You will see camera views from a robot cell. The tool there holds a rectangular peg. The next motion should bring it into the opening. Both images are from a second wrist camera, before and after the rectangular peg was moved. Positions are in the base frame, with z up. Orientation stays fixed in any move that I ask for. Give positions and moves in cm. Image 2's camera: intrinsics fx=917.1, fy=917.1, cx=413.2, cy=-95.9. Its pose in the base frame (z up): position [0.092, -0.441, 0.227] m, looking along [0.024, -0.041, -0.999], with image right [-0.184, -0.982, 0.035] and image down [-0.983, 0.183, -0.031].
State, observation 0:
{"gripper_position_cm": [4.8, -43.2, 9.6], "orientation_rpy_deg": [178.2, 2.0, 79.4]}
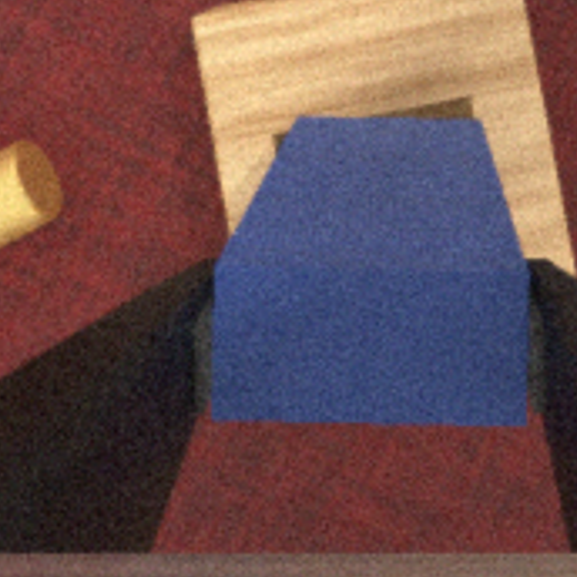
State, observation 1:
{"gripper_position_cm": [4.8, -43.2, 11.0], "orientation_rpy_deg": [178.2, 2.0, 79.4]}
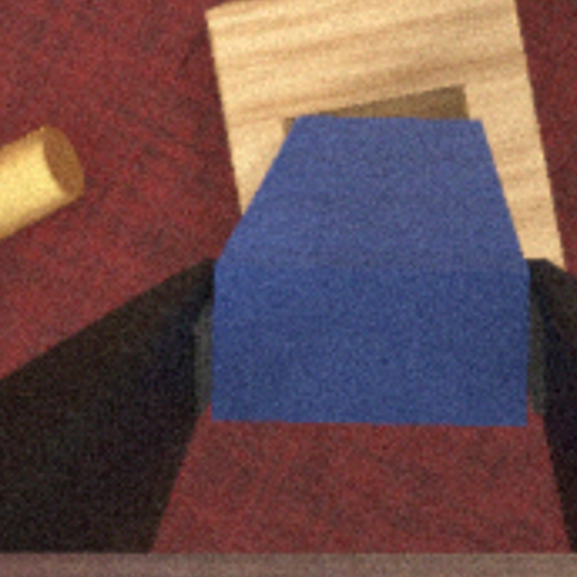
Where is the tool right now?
[4.8, -43.2, 11.0]
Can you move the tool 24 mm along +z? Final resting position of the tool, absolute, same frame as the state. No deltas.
[4.8, -43.2, 13.4]
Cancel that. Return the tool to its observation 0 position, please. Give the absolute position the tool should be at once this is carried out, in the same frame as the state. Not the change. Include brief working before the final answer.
Now at [4.8, -43.2, 11.0]
Move by [0.0, 0.0, -1.4]
x: 4.8 + 0.0 = 4.8
y: -43.2 + 0.0 = -43.2
z: 11.0 - 1.4 = 9.6
=> [4.8, -43.2, 9.6]
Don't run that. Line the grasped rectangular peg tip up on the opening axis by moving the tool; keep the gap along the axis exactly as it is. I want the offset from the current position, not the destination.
[-0.1, 0.2, 0.0]
